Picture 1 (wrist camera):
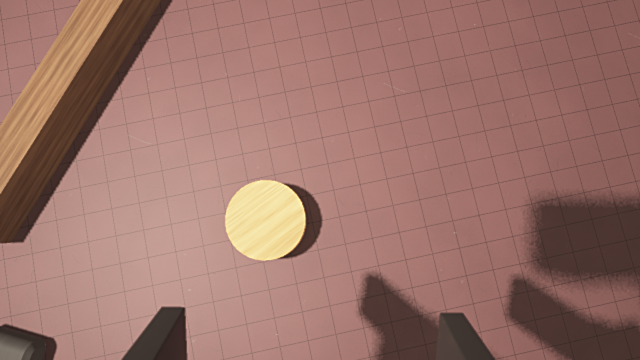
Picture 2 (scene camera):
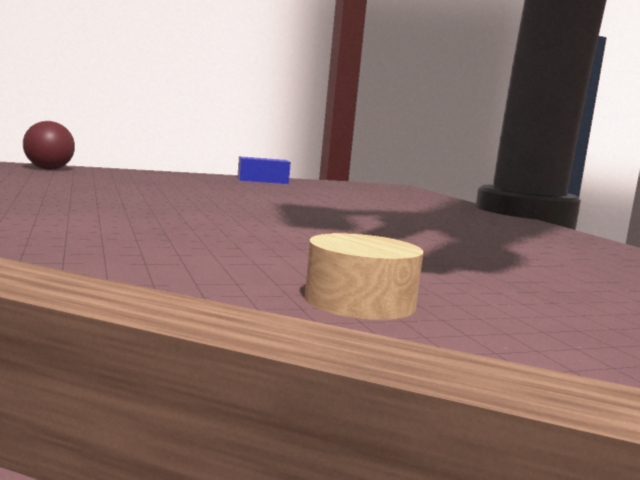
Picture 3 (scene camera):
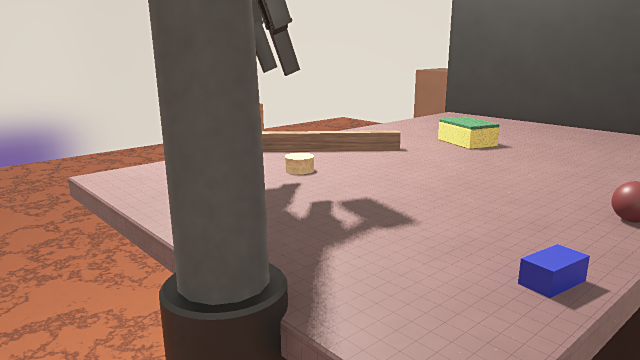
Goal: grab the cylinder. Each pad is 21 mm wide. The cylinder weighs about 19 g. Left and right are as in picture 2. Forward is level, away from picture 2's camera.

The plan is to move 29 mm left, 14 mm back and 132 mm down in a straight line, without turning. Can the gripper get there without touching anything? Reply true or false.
false
